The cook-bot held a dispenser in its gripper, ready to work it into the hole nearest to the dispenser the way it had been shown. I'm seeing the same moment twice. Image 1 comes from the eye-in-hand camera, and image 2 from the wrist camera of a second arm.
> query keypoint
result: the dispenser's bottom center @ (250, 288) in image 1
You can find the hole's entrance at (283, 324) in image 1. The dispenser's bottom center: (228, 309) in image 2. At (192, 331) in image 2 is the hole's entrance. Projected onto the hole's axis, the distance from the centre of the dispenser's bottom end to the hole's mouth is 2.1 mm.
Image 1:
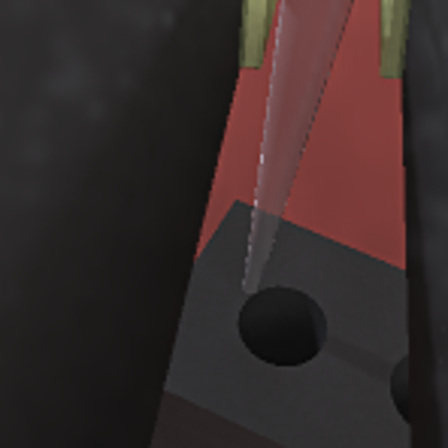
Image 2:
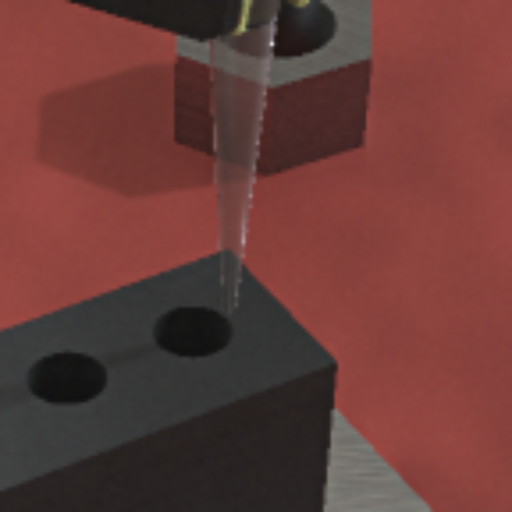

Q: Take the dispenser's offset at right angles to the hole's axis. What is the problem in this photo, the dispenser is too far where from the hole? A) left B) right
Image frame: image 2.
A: B
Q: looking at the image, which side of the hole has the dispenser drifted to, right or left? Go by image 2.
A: right
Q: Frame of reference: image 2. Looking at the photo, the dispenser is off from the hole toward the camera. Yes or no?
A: No
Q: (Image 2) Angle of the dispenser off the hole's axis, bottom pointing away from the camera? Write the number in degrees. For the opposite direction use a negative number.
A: 0
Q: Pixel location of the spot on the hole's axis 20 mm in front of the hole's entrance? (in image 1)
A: (318, 180)
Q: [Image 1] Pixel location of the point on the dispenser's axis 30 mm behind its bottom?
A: (302, 65)
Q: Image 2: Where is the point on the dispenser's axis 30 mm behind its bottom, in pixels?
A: (238, 104)
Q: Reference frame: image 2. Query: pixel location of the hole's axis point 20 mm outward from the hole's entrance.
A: (196, 200)
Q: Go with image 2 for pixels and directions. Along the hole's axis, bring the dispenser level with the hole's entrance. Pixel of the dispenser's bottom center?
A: (228, 322)
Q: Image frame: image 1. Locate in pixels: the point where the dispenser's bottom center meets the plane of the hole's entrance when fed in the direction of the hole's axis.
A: (247, 302)
